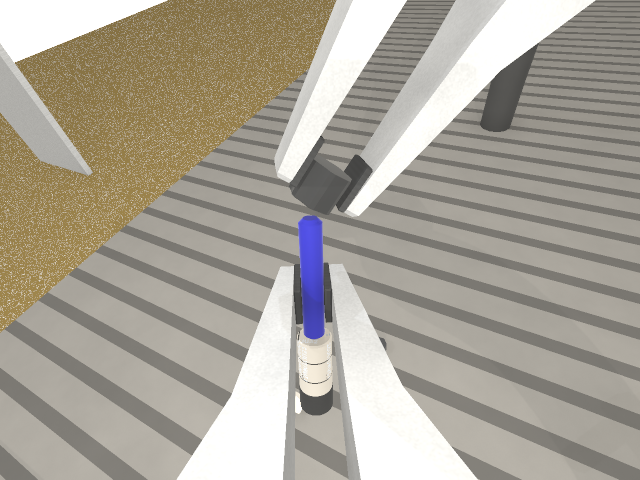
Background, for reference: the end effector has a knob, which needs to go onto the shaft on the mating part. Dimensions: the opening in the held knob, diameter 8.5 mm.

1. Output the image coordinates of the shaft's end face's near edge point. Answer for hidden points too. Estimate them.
(310, 220)
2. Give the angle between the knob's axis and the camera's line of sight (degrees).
75 degrees
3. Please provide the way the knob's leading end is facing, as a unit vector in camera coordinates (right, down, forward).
[-0.53, 0.77, 0.34]
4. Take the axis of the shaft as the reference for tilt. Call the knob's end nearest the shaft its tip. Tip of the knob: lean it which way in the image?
Right
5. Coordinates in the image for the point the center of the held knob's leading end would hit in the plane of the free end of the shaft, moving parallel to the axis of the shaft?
(310, 213)
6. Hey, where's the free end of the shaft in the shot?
(310, 217)
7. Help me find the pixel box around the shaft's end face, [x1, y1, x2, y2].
[302, 215, 317, 220]
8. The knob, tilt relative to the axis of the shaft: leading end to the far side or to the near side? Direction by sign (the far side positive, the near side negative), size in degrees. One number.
2
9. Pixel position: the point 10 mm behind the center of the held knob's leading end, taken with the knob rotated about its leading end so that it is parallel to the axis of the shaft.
(308, 171)
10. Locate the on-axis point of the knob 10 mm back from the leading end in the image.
(325, 175)
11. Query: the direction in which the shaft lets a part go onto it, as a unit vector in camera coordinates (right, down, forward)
[0.02, 0.92, 0.40]
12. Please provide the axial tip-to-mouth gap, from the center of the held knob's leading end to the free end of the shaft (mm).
5 mm
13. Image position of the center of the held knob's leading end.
(309, 200)
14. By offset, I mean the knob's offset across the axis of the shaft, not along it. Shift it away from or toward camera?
Toward
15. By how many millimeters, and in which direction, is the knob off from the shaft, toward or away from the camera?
5 mm away from the camera
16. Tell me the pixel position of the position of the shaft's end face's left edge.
(302, 218)
